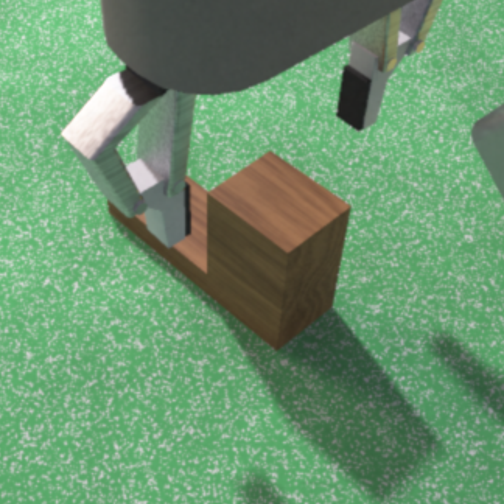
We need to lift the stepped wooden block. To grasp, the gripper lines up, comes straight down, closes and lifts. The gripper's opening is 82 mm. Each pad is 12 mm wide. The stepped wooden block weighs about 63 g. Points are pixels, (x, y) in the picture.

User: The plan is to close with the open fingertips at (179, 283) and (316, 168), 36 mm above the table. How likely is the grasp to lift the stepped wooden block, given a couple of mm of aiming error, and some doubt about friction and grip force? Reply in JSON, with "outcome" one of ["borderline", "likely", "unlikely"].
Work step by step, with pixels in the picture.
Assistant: Way in: clear.
The fingers overlap it by 22 mm from their tips.
Width at the pads: 33 mm
Once gripped, the pads press on it about 5° from head-on.
Weight: about 63 g
Center of mass: (248, 244), 1 mm horizontally from the middle of where it's gripped
The pads can hold that.
Answer: {"outcome": "likely"}
